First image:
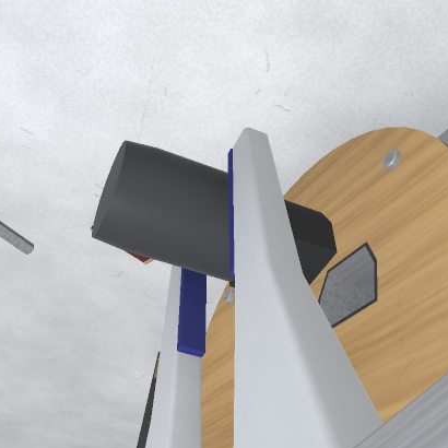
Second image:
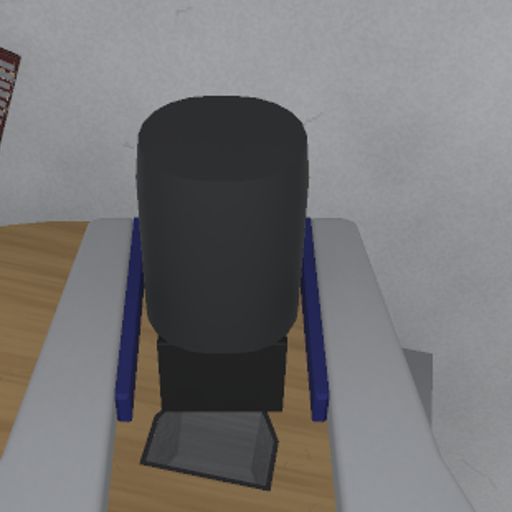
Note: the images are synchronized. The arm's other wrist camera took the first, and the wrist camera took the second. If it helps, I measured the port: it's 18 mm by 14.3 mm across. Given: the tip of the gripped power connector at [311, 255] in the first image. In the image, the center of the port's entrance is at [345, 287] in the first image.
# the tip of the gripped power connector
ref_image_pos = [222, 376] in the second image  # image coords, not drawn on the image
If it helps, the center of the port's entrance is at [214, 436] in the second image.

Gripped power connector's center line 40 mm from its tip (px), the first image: [128, 195]
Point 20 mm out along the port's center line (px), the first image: [264, 250]
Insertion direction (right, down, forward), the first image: [0.87, 0.40, 0.30]
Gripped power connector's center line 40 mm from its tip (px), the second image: [222, 162]
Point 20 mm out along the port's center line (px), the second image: [227, 343]
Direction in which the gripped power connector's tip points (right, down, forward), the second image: [-0.01, 0.73, 0.68]
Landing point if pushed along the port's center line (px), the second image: [216, 414]
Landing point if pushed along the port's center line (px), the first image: [344, 270]
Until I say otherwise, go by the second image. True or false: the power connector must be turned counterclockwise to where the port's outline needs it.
False
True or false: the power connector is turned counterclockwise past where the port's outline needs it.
True
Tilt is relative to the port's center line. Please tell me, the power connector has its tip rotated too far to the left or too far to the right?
Too far to the right.
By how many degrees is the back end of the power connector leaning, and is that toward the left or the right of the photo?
5°, toward the left.
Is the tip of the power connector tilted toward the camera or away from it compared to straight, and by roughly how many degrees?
Away from the camera, 4°
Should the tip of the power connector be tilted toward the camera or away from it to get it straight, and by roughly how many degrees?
Toward the camera, 4°
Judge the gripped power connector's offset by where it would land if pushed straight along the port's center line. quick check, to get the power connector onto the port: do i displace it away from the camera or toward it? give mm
toward the camera, 4 mm
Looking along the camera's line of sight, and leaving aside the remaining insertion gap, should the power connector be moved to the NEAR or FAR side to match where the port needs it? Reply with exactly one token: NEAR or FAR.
NEAR
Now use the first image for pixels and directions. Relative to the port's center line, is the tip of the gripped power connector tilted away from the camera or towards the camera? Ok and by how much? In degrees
Towards, 1°
